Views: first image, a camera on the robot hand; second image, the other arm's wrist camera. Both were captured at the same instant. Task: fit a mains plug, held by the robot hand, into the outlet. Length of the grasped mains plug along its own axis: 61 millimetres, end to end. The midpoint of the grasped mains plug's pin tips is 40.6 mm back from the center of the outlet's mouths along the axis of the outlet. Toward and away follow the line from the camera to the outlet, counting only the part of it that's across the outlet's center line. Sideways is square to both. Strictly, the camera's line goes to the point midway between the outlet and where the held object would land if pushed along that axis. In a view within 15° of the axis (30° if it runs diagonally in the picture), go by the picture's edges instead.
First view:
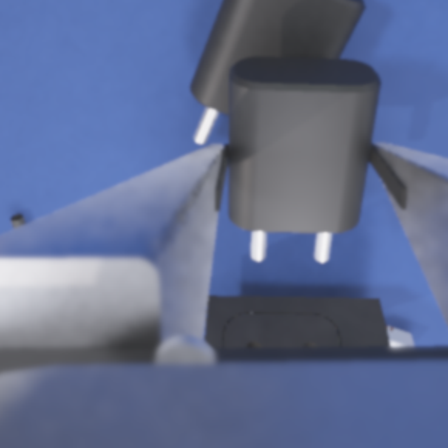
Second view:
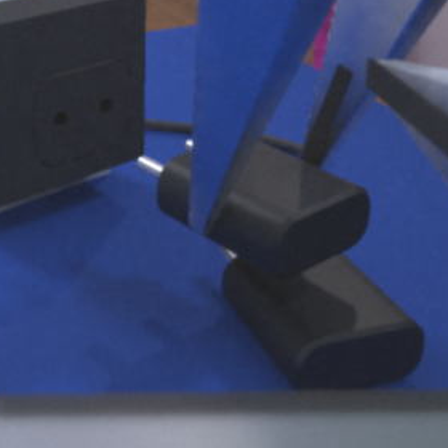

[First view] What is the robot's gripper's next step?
It's lined up and straight, so push it straight in.
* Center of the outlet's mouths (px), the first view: [282, 348]
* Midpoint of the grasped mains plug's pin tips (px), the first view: [289, 257]
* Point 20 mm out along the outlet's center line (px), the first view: [285, 306]
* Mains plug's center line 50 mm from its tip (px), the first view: [302, 109]
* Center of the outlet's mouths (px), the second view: [84, 112]
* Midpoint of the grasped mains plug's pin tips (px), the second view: [165, 153]
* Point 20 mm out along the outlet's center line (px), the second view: [122, 132]
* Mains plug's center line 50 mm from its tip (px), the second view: [293, 217]
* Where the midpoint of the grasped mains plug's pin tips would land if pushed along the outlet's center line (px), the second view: [83, 112]
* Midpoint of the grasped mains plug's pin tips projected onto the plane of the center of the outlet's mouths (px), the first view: [282, 348]

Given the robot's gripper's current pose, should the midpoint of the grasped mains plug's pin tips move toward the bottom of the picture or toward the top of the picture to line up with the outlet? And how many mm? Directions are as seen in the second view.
0.0 mm
